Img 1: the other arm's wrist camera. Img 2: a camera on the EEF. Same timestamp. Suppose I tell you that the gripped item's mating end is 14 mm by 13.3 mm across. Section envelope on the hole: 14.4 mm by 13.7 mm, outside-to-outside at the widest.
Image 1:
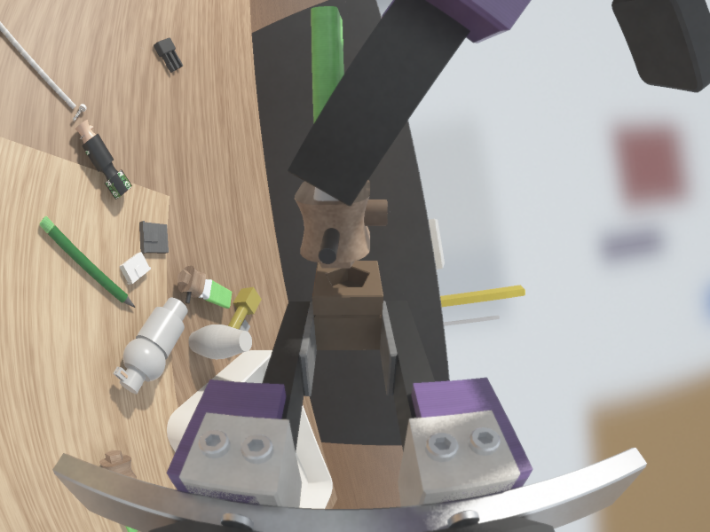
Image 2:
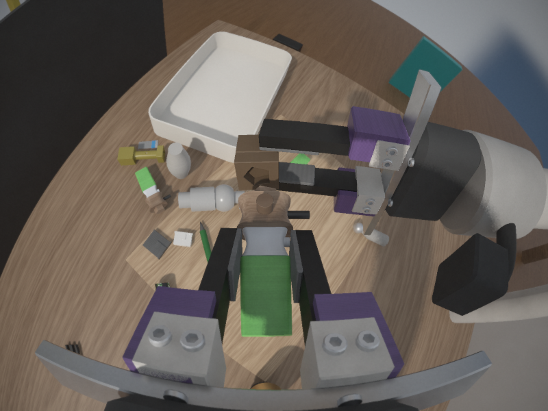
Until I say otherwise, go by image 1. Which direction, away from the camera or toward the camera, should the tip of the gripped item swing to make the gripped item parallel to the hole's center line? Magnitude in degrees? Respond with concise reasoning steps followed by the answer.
If it were straight, the gripped item would be seen about 62° from end-on
It's seen about 60° from end-on
Its tail end leans 62 - 60 = 2° toward the camera, so its tip points away from the camera
Answer: Toward, 2 degrees

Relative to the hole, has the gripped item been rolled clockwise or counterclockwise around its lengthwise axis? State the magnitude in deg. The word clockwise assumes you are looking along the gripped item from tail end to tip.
Clockwise, 3 degrees

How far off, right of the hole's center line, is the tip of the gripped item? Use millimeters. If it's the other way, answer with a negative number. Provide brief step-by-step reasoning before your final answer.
Tip at (337, 258), hole at (347, 276)
Gap along the axis ≈ 8.8 mm
Pushed straight in, it lands at (337, 282)
Its miss has a component of 9.9 px left
Scale that way ≈ 3.09 px/mm
Offset = 9.9 / 3.09 = 3.2 mm
Answer: -3.2

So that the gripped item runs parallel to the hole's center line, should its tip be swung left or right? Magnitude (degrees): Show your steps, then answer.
Tip at (337, 258)
50 mm back along its center line: (330, 87)
If it were straight, that would be at (335, 87)
The difference has a component of 5.0 px left
At about 3.94 px/mm, that's 5.0 / 3.94 = 1.3 mm
Its tail end leans asin(1.3 / 50) = 1° that way, so its tip points right
Answer: Left, 1 degree

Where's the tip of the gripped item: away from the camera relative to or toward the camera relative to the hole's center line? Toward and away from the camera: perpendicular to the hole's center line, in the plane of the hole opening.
Toward

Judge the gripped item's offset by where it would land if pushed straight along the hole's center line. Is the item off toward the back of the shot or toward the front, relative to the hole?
Toward the front
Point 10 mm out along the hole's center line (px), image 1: (347, 249)
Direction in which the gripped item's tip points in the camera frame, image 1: [0.02, 0.85, 0.52]
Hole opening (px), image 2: (257, 177)
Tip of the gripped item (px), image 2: (264, 193)
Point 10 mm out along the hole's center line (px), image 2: (256, 191)
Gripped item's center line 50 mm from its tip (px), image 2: (265, 289)
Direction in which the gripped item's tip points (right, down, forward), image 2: [-0.03, -0.82, 0.58]
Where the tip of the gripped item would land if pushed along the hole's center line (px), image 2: (264, 180)
